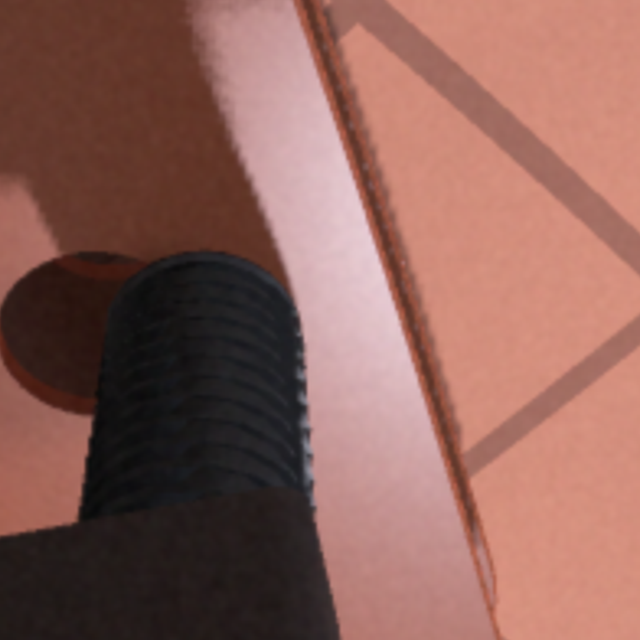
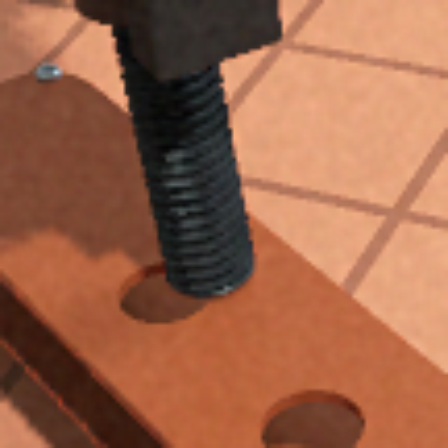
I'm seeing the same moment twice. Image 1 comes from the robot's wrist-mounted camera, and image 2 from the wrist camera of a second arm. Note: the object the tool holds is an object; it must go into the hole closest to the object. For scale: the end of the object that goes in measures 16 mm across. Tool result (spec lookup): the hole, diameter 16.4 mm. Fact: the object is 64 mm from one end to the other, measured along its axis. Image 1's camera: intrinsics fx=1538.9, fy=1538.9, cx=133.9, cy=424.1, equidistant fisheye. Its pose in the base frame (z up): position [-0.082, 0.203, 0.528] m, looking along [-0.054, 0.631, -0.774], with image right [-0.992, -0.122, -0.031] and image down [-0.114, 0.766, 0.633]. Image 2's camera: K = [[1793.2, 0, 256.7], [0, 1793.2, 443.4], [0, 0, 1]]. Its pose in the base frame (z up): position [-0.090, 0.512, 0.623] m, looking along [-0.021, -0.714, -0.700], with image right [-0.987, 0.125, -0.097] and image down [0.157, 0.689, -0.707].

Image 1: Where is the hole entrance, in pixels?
(97, 337)

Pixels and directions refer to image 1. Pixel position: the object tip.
(204, 334)

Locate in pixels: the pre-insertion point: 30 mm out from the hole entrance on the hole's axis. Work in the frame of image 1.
(74, 610)

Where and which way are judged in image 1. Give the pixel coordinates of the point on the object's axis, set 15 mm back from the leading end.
(199, 443)

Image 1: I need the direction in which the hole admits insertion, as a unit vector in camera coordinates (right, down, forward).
[0.03, -0.63, 0.77]

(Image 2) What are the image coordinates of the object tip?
(211, 272)

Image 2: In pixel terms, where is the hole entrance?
(165, 292)

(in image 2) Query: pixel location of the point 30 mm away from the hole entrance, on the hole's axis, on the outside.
(140, 146)

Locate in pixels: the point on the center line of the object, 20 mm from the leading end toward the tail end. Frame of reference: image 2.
(191, 173)

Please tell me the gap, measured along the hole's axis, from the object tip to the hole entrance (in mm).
0.8

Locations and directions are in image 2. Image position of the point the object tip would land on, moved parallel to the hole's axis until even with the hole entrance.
(212, 276)

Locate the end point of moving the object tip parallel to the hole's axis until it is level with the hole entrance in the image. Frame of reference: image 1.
(204, 328)

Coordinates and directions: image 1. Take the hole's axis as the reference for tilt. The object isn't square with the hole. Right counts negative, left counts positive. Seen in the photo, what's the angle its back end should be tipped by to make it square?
-2°

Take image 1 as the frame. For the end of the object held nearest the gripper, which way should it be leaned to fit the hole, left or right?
right

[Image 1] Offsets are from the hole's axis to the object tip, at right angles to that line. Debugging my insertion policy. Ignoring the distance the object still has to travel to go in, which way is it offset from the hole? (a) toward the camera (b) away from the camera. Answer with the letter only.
a

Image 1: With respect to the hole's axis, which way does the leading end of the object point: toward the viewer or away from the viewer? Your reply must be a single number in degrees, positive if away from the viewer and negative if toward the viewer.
+5

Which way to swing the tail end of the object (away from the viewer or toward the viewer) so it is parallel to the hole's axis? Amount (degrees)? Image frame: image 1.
5° away

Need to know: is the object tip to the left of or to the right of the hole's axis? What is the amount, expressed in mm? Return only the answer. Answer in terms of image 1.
8.5 mm right

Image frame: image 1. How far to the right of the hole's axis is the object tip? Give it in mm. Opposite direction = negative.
+8.5
